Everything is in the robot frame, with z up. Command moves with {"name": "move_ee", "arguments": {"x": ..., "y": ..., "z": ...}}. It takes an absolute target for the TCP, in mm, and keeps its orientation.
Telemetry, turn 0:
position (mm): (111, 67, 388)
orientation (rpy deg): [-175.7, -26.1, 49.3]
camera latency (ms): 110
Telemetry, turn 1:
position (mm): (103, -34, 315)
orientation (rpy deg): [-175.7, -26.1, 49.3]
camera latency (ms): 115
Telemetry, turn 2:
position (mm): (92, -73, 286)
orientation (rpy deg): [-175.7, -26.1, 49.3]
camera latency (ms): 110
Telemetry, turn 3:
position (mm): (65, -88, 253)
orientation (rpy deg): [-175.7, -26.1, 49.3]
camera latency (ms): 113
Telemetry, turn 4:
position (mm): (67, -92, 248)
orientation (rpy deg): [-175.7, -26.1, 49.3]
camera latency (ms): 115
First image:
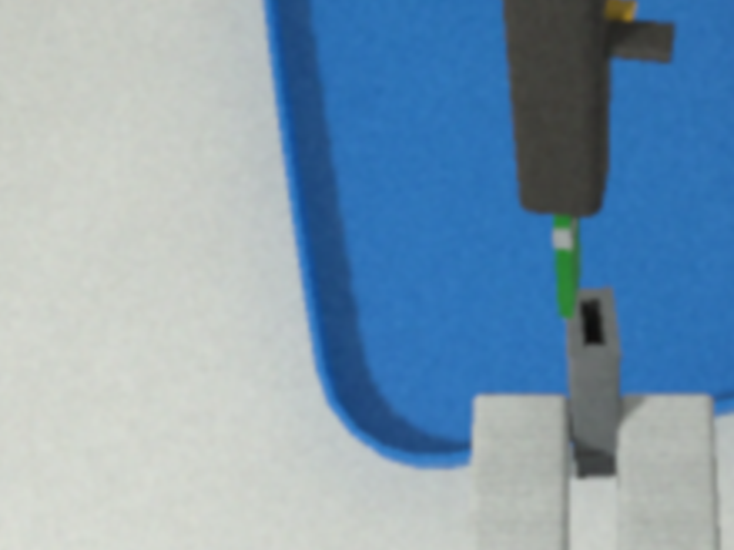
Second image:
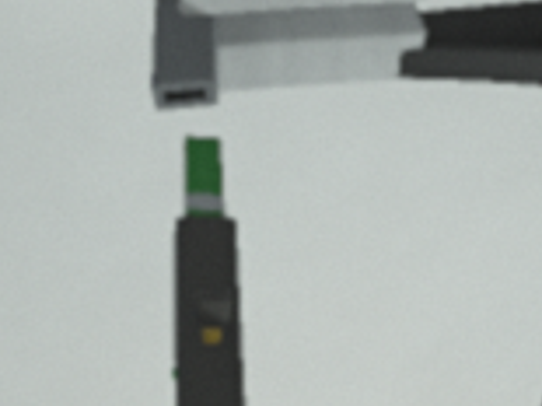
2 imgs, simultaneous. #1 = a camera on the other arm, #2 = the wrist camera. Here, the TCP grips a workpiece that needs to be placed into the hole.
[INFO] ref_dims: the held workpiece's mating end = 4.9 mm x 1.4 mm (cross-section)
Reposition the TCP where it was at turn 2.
{"name": "move_ee", "arguments": {"x": 92, "y": -73, "z": 286}}

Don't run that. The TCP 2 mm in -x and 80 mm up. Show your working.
Now at (67, -92, 248)
Move by (-2, 0, 80)
x: 67 - 2 = 65
y: -92 + 0 = -92
z: 248 + 80 = 328
Answer: {"name": "move_ee", "arguments": {"x": 65, "y": -92, "z": 328}}
